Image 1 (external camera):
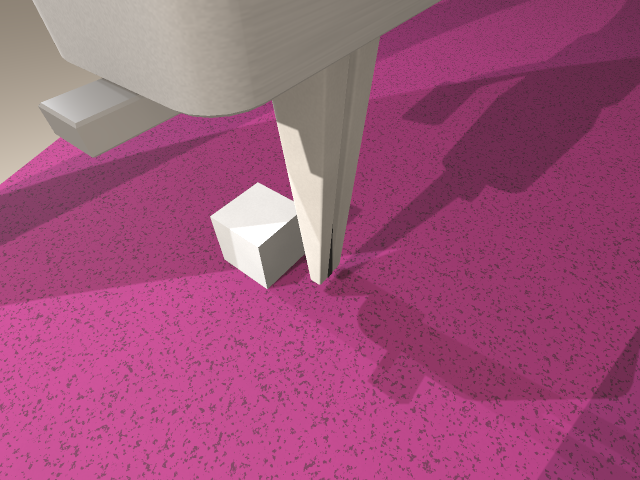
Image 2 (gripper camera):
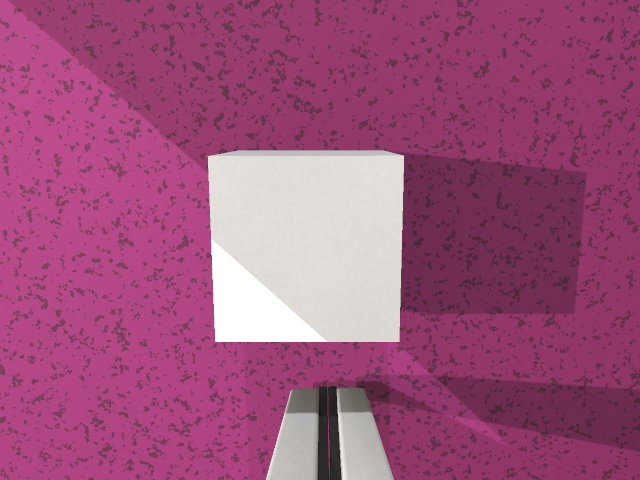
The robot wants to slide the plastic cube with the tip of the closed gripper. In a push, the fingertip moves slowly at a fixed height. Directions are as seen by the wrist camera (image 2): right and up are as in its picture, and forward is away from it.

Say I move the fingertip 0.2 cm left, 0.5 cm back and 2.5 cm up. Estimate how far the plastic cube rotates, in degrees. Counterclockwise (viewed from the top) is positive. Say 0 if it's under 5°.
0
